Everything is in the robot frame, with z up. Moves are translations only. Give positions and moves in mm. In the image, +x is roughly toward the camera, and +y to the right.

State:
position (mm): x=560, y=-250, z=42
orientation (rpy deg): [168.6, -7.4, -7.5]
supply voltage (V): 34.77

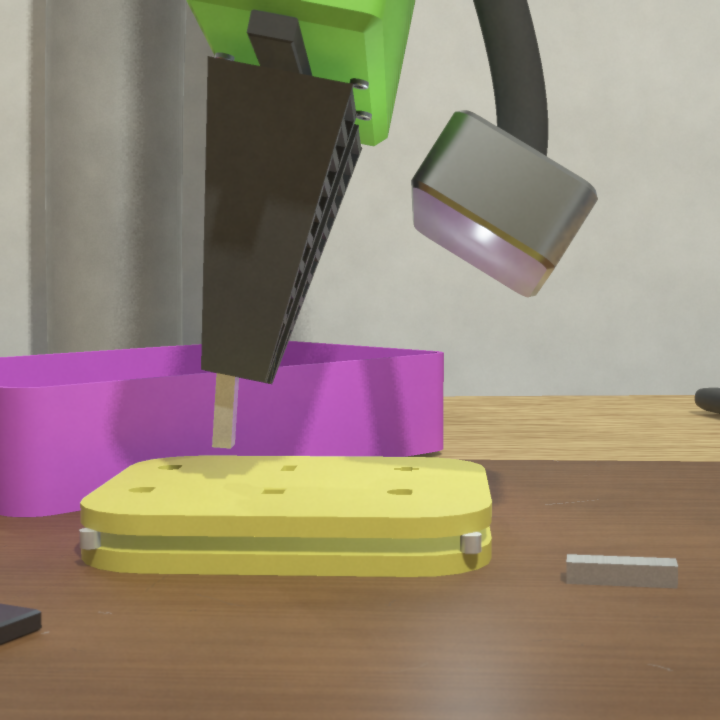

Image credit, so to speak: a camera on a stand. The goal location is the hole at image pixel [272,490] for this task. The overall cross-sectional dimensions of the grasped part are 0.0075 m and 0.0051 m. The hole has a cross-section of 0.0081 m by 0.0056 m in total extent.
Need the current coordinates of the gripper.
x=560, y=-250, z=42
